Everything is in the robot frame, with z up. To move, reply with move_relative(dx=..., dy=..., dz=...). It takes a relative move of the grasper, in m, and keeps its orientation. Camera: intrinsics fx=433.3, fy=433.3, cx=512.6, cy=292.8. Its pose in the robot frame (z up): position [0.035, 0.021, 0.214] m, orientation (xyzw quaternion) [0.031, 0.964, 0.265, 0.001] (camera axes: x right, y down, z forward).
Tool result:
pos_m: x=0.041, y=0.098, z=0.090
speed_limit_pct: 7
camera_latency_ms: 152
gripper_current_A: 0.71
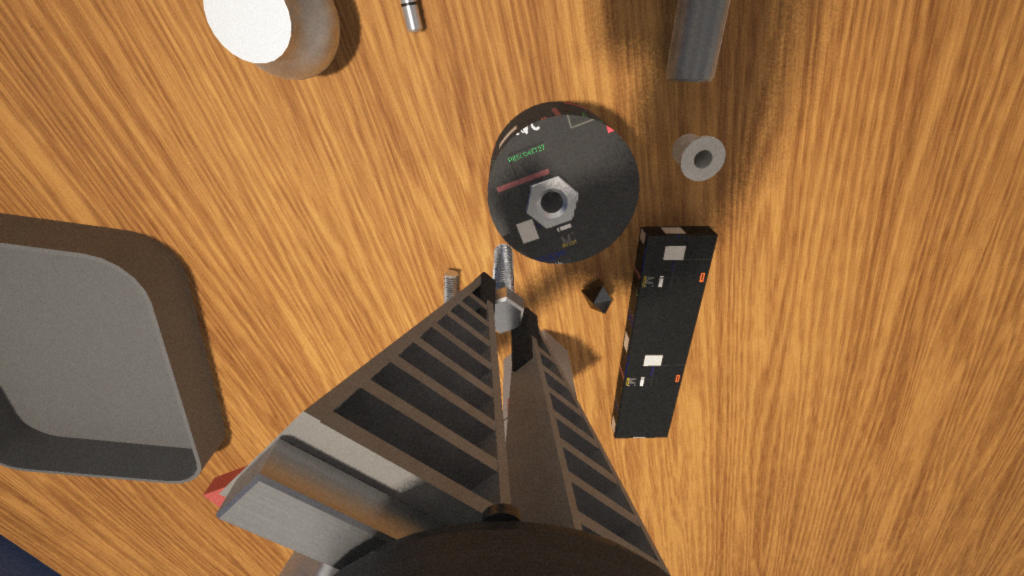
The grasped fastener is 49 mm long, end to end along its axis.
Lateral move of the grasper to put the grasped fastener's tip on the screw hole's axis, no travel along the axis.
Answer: move_relative(dx=-0.021, dy=-0.017, dz=0.000)
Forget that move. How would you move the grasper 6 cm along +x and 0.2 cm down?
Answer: move_relative(dx=0.060, dy=0.000, dz=-0.002)
